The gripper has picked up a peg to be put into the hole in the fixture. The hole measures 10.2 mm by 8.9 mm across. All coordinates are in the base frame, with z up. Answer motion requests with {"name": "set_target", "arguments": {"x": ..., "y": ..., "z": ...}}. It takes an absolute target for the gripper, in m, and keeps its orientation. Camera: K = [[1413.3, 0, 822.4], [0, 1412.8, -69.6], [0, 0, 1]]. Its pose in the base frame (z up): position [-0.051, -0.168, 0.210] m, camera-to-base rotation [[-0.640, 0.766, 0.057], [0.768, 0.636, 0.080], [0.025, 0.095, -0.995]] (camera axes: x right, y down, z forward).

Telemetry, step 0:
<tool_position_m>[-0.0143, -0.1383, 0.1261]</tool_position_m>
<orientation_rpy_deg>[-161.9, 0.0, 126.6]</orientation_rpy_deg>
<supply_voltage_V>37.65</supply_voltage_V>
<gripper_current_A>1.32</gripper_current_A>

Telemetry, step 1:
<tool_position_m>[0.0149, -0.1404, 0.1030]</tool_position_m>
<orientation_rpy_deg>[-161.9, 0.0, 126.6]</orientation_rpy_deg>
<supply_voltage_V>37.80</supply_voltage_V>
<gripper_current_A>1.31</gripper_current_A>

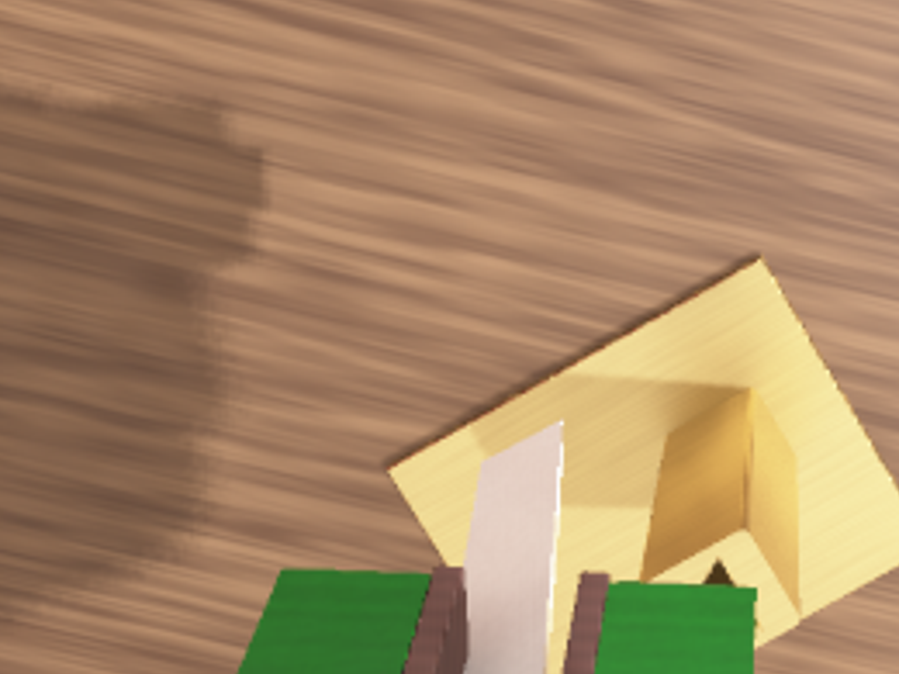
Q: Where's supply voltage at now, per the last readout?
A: 37.80 V
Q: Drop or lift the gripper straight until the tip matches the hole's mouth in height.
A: {"name": "set_target", "arguments": {"x": 0.0149, "y": -0.1404, "z": 0.0737}}
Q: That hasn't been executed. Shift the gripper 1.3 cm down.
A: {"name": "set_target", "arguments": {"x": 0.0149, "y": -0.1404, "z": 0.0900}}
